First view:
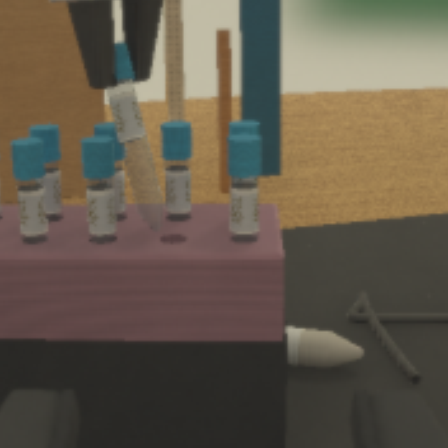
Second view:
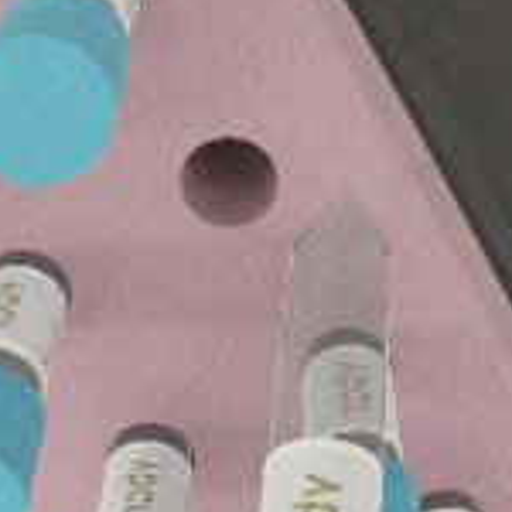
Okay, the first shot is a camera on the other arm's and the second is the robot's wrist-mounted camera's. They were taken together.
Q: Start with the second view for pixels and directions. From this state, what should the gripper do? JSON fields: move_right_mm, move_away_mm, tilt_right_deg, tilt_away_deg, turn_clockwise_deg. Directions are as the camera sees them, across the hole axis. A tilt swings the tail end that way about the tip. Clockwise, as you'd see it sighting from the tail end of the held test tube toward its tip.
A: {"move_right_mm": -11.6, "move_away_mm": 1.1, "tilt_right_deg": 6, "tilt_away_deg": -19, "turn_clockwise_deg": 0}
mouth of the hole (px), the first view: [173, 239]
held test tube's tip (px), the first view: [157, 231]
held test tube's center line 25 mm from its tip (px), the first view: [138, 160]
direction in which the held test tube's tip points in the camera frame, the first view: [0.25, 0.97, 0.05]
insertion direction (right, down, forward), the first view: [0.02, 0.95, 0.31]
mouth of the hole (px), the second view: [229, 182]
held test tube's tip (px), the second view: [346, 196]
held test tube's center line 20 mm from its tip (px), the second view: [333, 357]
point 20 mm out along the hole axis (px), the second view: [223, 275]
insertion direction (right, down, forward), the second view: [-0.02, -0.55, 0.84]
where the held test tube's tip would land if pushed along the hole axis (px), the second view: [343, 170]
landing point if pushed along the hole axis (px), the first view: [157, 249]
